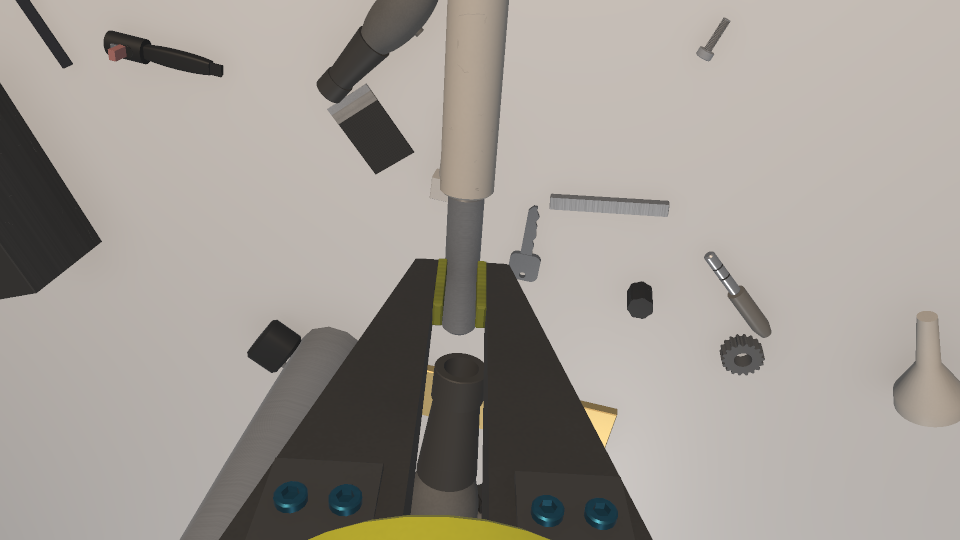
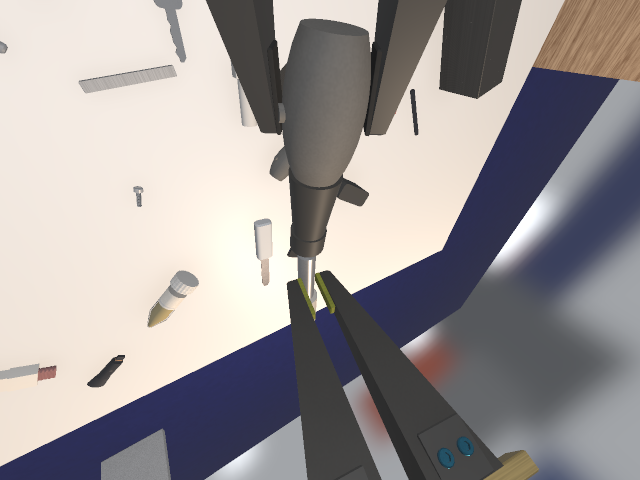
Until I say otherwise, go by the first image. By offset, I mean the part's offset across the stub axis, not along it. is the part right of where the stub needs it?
yes

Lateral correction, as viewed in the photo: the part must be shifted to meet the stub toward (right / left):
Left

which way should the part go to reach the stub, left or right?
left

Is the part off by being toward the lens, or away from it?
Toward the lens, 4 mm.

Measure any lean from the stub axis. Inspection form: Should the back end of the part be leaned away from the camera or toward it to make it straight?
The back end should be leaned 1.7° away from the camera.

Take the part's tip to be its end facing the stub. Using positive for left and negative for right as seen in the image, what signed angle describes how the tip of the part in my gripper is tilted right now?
-3.7°

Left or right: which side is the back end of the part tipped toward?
Left

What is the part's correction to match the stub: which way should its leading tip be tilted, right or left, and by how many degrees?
Left, 3.7 degrees
